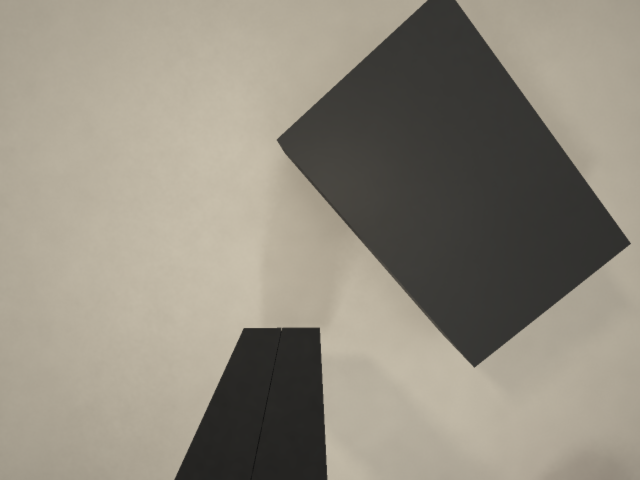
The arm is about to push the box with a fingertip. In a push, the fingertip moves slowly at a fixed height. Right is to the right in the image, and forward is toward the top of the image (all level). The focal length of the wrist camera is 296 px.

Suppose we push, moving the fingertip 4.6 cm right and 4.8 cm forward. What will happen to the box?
It slides along with almost no turn.
